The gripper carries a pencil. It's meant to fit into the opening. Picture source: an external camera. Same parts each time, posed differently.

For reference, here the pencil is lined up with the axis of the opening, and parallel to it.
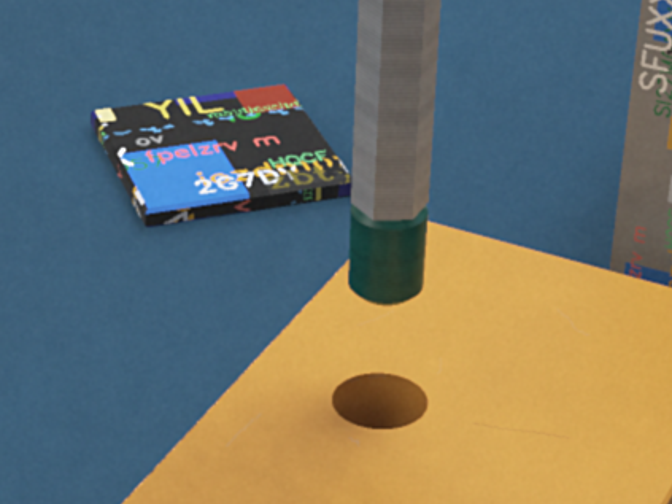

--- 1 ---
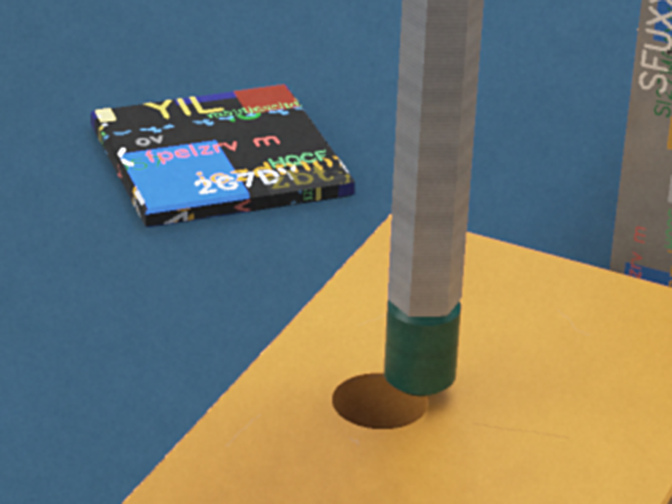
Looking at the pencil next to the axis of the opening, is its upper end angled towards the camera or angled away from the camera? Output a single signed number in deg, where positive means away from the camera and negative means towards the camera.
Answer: 0.0
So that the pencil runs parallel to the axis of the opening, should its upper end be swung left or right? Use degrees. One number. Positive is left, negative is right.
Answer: 0.0
